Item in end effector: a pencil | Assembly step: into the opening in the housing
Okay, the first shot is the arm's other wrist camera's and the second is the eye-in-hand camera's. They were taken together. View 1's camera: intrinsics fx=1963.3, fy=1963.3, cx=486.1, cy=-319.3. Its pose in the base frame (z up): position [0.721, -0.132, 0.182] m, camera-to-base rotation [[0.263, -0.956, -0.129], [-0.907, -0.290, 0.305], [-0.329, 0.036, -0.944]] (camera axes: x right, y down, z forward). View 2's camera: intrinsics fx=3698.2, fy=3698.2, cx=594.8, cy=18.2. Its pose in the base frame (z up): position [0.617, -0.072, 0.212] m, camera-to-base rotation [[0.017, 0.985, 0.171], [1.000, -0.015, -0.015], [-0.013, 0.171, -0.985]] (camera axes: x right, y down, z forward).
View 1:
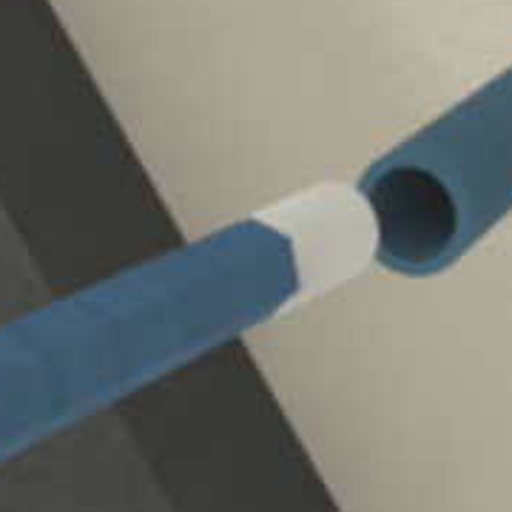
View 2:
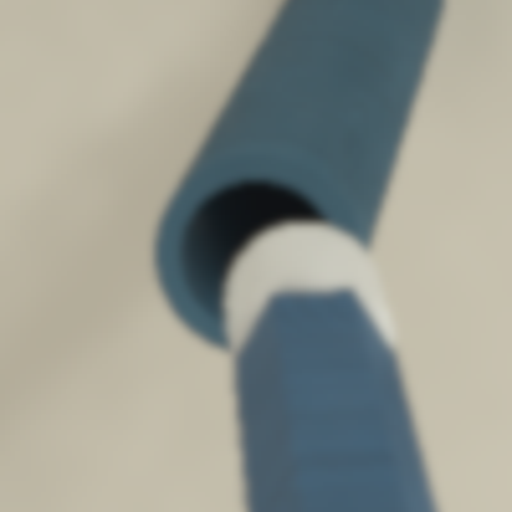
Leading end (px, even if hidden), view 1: x=343, y=226
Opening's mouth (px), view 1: x=411, y=213
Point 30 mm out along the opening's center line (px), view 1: x=243, y=348
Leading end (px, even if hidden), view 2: x=303, y=295
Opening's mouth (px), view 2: x=258, y=255
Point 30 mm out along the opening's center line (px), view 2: x=182, y=430
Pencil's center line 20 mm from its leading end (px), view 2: x=323, y=410
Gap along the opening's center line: 7.3 mm
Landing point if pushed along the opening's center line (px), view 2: x=317, y=258
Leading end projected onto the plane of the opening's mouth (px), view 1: x=379, y=198
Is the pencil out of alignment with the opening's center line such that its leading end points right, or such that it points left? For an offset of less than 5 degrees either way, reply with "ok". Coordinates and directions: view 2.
Left
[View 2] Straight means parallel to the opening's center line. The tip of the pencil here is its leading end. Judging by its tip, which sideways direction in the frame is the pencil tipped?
Left
